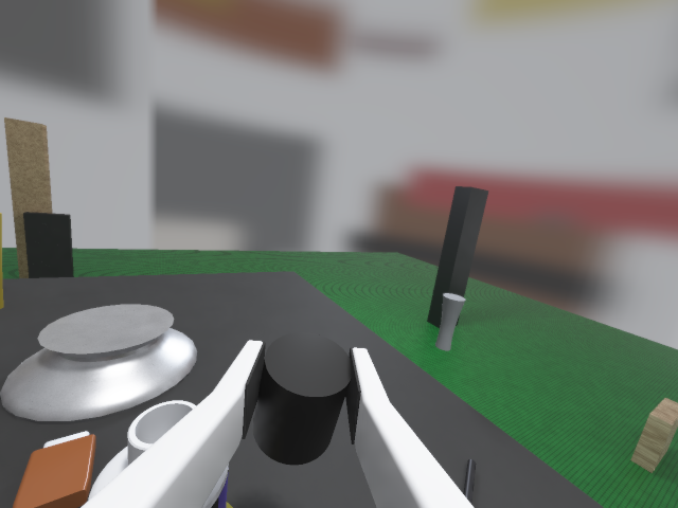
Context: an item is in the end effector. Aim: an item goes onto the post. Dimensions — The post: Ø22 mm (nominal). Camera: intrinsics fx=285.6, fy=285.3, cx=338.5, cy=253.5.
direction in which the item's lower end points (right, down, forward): [-0.24, 0.91, 0.33]
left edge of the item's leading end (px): [252, 427]
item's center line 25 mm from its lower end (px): [307, 369]

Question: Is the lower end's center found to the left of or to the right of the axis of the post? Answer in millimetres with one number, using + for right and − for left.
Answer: 43
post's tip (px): [166, 422]
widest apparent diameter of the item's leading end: 81 px
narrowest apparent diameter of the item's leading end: 74 px

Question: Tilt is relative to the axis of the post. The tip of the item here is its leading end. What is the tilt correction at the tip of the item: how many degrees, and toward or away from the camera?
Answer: 10° toward the camera

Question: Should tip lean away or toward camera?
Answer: toward
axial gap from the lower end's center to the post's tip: 4 mm
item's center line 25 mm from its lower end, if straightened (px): [301, 360]
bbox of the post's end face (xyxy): [129, 400, 199, 448]
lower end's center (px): [293, 423]
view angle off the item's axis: 39°
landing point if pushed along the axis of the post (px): [292, 433]
